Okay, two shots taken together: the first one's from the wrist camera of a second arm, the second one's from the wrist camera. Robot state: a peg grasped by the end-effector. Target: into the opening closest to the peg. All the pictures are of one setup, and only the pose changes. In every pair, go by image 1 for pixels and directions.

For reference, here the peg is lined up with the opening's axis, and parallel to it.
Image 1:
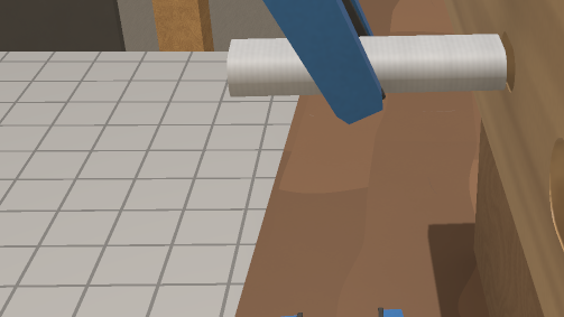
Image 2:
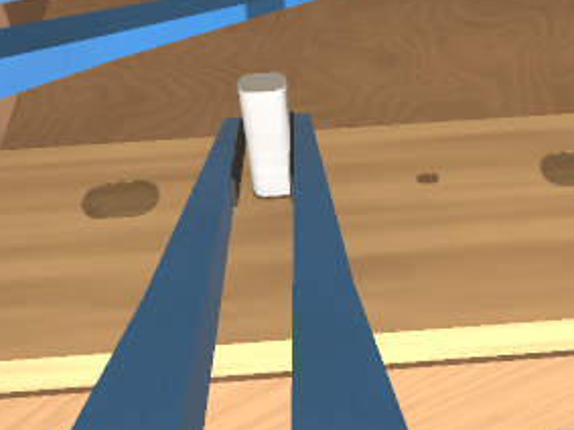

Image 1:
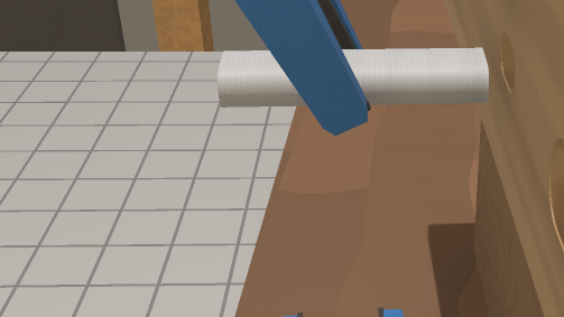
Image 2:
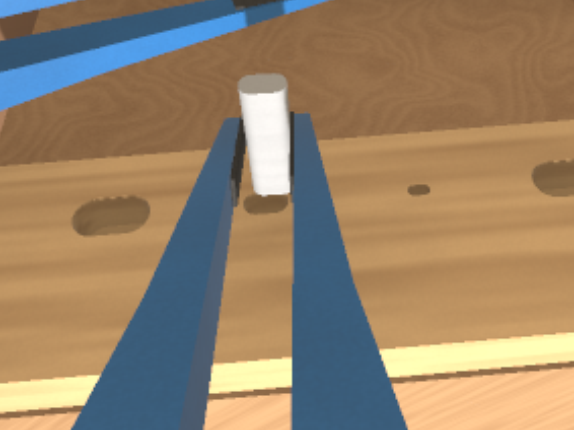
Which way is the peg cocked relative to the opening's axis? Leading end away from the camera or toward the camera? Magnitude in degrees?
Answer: toward, 1°
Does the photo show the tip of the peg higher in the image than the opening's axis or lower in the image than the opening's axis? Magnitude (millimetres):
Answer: lower, 2 mm
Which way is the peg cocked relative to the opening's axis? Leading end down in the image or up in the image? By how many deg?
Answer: down, 1°
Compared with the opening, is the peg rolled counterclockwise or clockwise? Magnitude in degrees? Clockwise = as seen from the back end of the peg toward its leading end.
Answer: 0°
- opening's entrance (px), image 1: (507, 61)
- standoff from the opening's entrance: 2 mm
